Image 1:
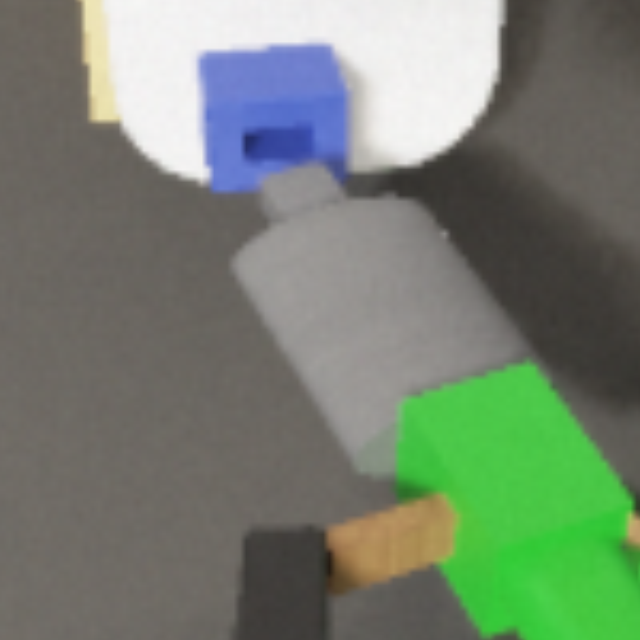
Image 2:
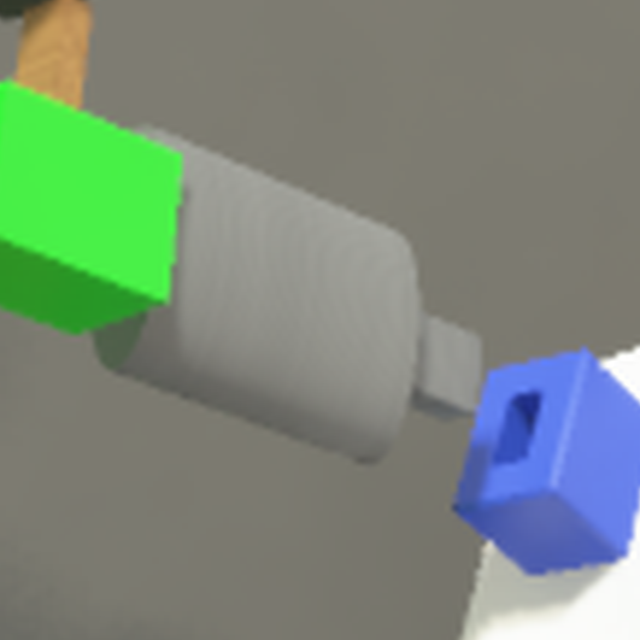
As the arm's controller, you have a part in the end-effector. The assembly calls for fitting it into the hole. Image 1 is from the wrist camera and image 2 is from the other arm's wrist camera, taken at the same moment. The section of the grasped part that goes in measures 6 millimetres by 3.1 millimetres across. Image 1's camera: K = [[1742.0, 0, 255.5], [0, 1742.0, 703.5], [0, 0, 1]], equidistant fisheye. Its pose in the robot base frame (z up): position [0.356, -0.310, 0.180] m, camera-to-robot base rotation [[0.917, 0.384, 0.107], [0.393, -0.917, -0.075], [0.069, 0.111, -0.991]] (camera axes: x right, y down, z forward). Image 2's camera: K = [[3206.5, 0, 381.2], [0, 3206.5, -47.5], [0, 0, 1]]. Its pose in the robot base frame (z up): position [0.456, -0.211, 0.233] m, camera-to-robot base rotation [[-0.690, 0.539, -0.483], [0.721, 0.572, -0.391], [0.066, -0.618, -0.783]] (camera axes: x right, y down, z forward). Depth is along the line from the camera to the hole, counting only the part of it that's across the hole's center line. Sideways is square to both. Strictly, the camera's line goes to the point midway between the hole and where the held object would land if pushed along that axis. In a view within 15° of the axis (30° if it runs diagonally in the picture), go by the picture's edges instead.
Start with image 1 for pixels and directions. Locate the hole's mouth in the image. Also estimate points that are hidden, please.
(279, 143)
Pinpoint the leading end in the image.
(289, 181)
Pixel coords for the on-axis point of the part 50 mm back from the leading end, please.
(584, 611)
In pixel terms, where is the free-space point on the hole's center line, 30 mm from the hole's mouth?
(334, 350)
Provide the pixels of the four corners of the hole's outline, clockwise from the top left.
(243, 131), (314, 124), (315, 156), (245, 163)
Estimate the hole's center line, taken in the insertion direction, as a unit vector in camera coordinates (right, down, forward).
[-0.13, -0.75, 0.64]
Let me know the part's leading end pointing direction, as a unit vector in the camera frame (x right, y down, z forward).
[-0.39, -0.76, 0.53]
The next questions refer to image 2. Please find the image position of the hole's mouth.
(518, 427)
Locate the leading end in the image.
(466, 380)
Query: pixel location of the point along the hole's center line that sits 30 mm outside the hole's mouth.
(259, 192)
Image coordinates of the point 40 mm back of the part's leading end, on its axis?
(28, 205)
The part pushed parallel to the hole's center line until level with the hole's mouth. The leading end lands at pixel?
(518, 427)
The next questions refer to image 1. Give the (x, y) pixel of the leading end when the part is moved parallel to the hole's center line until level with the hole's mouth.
(279, 143)
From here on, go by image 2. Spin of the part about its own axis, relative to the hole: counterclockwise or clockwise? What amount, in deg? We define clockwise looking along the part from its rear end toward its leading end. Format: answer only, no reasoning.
0°
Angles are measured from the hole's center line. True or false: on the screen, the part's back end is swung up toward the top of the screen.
False
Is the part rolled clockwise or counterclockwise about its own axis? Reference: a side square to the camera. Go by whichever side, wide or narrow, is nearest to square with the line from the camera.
counterclockwise
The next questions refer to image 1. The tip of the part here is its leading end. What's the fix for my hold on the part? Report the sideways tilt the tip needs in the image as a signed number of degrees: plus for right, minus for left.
14°
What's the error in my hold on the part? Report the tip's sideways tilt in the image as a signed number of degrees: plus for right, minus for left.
-14°
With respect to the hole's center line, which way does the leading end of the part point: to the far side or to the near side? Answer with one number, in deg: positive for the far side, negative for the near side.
-9
